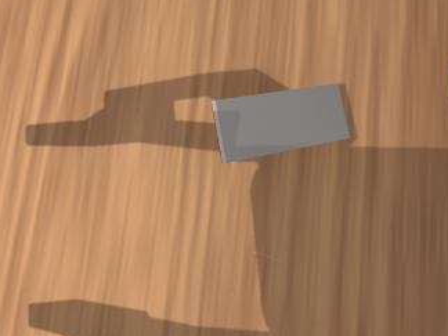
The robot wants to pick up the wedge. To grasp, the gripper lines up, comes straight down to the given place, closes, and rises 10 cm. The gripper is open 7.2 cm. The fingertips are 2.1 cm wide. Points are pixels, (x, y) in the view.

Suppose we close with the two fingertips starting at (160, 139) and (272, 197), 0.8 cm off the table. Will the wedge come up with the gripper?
No.
